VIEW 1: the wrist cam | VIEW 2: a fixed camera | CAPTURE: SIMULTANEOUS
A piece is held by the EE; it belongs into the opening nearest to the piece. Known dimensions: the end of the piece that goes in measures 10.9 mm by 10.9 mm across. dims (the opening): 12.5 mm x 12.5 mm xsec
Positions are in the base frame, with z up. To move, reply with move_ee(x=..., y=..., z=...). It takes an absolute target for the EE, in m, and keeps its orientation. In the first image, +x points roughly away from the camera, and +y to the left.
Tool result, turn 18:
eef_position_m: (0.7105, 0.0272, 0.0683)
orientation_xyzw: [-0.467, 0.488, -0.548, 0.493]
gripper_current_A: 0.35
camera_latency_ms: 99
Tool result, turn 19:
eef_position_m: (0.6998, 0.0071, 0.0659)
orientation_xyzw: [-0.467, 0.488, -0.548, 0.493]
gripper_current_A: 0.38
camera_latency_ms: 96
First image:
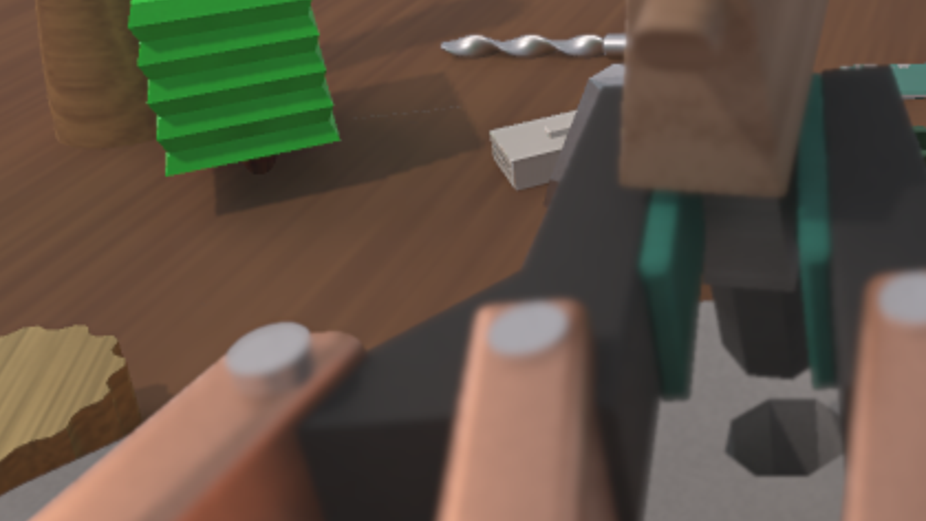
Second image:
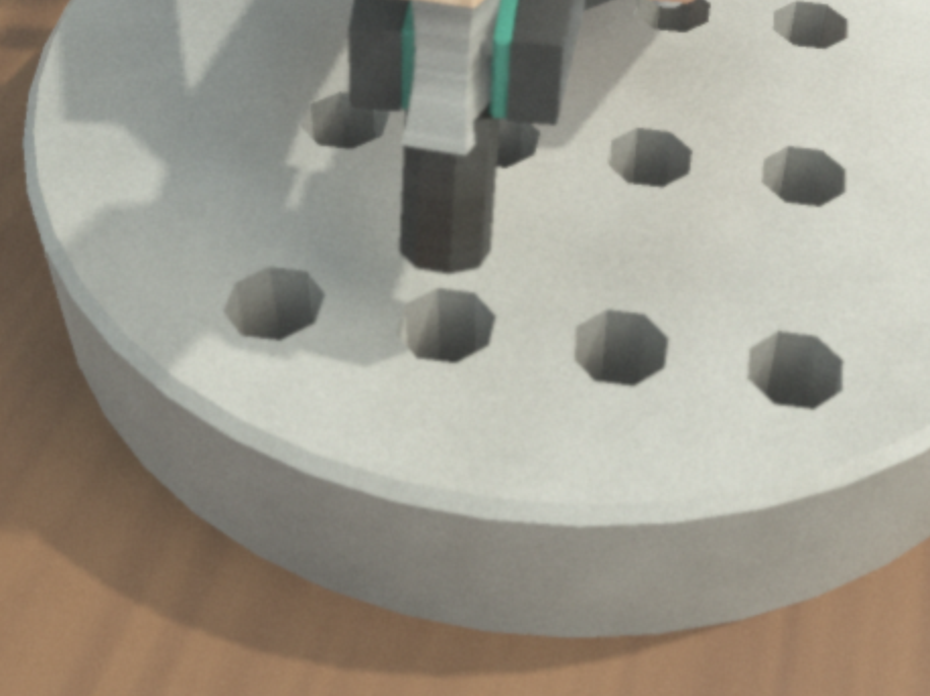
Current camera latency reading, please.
96 ms
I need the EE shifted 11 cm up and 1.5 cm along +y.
move_ee(x=0.6998, y=0.0221, z=0.1759)
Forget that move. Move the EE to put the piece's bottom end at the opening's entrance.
move_ee(x=0.7005, y=0.0070, z=0.0529)
